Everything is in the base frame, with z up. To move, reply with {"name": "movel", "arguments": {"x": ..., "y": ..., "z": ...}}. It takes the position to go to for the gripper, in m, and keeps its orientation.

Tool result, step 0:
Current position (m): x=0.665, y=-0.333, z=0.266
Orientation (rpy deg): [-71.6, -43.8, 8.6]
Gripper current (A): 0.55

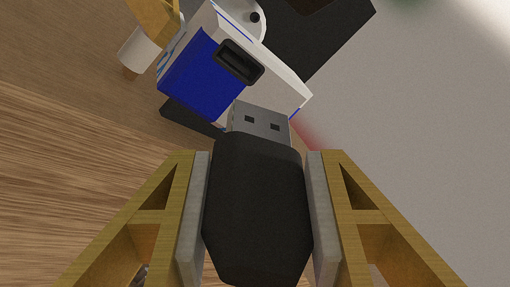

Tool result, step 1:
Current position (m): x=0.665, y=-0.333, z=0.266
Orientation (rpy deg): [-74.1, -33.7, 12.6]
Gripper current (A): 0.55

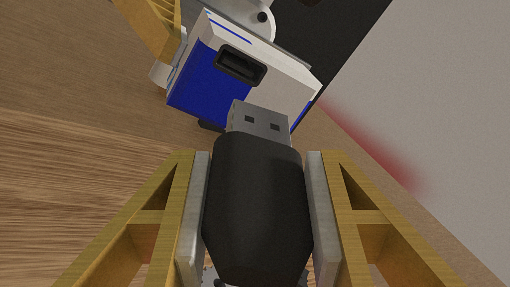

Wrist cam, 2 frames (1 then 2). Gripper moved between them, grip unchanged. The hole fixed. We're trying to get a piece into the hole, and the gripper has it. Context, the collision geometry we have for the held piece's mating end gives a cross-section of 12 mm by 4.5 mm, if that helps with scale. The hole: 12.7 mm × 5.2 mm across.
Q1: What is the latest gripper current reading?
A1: 0.55 A

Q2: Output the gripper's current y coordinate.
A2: -0.333 m
